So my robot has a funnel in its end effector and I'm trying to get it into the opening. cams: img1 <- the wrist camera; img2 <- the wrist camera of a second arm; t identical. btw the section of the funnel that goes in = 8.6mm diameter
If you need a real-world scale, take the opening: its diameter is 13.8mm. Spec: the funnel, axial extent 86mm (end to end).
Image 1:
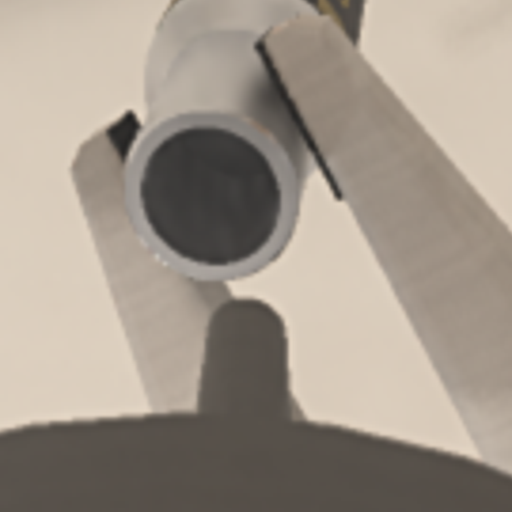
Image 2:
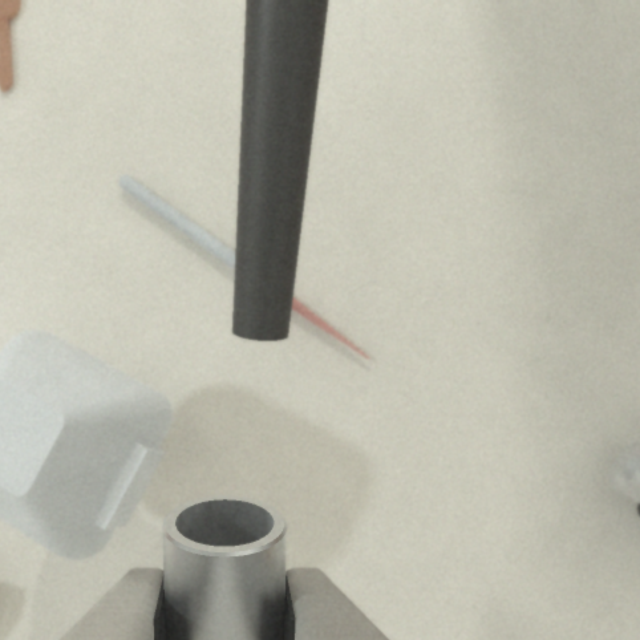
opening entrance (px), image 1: [210, 197]
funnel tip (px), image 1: [246, 335]
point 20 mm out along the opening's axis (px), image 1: [184, 276]
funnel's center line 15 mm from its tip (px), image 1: [243, 417]
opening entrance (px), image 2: [224, 521]
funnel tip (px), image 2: [260, 333]
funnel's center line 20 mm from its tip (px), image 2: [274, 156]
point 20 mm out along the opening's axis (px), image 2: [224, 383]
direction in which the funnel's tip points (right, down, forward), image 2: [-0.06, 0.94, 0.35]
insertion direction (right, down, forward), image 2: [0.00, 0.95, 0.30]
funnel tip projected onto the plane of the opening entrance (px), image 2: [257, 538]
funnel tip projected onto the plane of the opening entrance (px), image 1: [274, 219]
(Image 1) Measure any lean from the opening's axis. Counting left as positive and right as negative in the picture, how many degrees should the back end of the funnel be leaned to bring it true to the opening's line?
5°
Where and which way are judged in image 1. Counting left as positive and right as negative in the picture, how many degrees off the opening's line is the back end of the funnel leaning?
-5°
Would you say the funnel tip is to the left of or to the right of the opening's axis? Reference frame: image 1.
right
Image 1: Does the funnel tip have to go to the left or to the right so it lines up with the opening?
left
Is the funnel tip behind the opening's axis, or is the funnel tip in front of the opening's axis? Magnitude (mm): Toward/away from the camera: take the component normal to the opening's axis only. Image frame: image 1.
0.0 mm
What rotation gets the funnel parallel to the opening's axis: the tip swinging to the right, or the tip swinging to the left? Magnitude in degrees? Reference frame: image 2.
4 deg right
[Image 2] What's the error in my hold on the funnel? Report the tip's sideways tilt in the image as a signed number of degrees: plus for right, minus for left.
-4°
